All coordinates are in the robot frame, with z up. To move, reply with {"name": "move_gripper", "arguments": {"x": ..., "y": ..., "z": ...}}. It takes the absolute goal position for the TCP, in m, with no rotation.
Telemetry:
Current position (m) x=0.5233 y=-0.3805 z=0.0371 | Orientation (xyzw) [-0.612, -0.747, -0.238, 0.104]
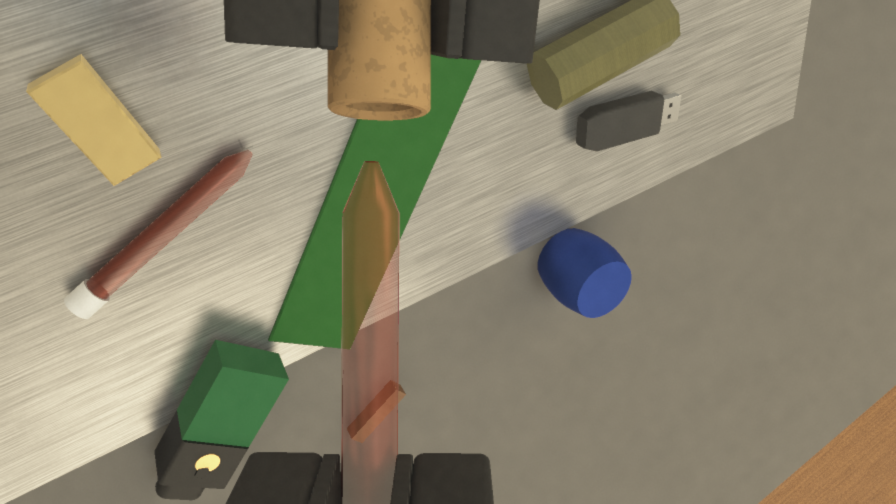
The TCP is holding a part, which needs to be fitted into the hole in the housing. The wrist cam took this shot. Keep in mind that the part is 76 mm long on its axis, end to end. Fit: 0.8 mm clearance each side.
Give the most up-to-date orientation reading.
[-0.612, -0.747, -0.238, 0.104]
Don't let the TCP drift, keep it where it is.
{"name": "move_gripper", "arguments": {"x": 0.5233, "y": -0.3805, "z": 0.0371}}
